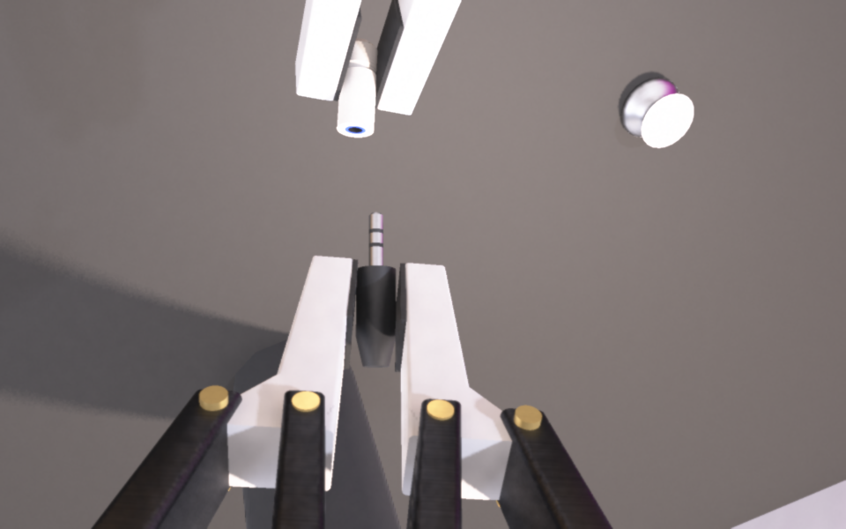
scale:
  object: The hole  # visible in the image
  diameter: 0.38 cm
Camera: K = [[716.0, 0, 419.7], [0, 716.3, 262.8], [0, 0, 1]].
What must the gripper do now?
Swing the grasped object's back end 3° left, pivoting on its tip. Move the grasped object 6.3 mm left and 1.4 mm to the far side. Then push it straight in.
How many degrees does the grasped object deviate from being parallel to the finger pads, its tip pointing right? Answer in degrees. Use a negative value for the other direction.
-4
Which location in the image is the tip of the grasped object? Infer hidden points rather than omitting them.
(376, 213)
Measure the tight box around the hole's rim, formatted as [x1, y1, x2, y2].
[347, 126, 362, 132]
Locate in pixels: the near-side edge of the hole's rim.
(355, 126)
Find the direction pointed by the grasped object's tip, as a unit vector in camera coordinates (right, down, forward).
[-0.01, -0.98, 0.22]
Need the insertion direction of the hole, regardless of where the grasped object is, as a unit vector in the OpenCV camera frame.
[0.03, -0.97, 0.22]
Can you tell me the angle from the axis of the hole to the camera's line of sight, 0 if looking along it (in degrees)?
67°
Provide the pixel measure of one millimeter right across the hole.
4.0
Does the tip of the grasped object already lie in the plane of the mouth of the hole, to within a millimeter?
no
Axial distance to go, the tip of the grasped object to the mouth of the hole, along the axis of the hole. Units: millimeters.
22.1 mm
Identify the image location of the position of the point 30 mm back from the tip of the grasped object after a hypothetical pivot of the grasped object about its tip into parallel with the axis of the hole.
(370, 335)
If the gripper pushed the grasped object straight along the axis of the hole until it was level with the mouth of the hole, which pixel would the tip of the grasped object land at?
(380, 129)
